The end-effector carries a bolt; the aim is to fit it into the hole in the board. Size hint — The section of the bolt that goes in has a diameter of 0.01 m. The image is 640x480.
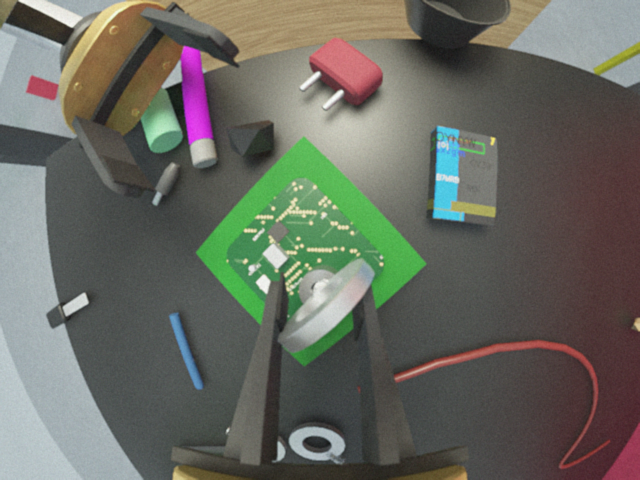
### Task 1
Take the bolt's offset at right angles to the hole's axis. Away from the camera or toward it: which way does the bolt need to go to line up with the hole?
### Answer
away

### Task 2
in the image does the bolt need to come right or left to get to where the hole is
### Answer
left

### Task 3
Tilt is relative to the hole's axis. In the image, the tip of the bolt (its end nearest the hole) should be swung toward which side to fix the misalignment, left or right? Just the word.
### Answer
right

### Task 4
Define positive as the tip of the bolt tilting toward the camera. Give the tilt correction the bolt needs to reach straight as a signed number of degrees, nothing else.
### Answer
7

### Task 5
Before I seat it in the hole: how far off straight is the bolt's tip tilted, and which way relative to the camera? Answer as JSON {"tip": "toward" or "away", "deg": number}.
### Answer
{"tip": "away", "deg": 7}
